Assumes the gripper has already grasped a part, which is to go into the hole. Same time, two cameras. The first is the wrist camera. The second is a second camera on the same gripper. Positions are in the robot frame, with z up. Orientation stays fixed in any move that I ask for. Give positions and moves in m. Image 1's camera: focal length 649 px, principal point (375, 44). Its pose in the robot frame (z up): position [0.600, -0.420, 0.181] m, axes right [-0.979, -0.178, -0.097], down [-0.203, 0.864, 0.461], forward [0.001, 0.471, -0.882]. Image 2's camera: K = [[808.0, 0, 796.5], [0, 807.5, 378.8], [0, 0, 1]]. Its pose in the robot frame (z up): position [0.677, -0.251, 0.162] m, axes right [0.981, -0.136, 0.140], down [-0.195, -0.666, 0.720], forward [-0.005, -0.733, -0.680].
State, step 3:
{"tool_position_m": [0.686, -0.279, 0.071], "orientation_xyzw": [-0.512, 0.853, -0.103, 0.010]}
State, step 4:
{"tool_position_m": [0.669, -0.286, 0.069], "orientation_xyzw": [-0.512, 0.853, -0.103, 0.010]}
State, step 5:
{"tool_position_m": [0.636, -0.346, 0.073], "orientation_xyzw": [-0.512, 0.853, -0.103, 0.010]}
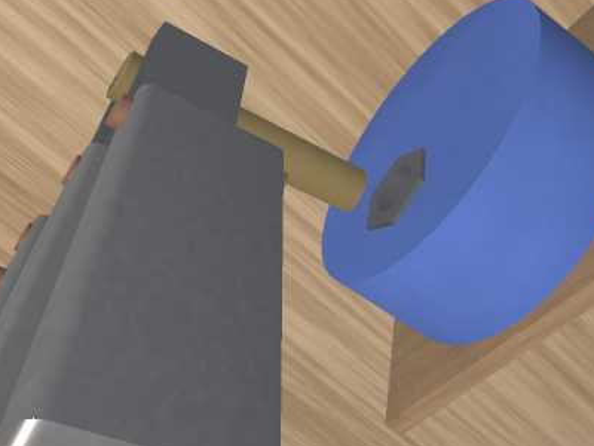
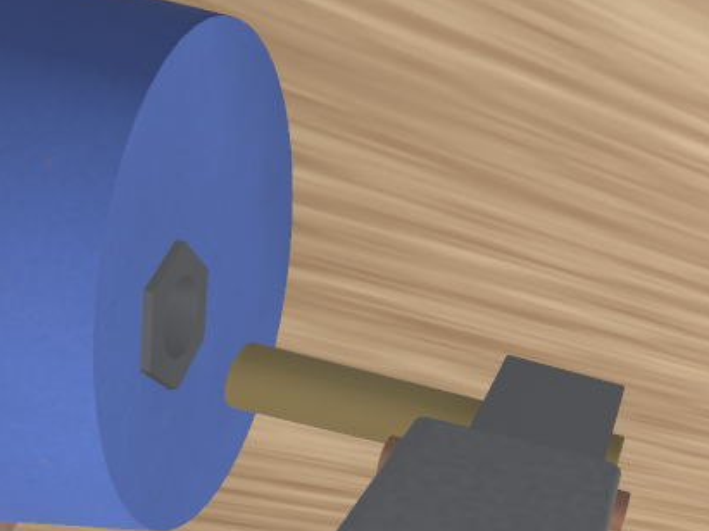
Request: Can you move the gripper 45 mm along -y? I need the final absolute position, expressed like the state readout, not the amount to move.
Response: [0.636, -0.391, 0.073]

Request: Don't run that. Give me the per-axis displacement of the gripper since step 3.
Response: [-0.050, -0.067, 0.002]

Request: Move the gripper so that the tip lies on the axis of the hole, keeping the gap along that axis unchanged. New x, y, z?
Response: [0.636, -0.346, 0.063]
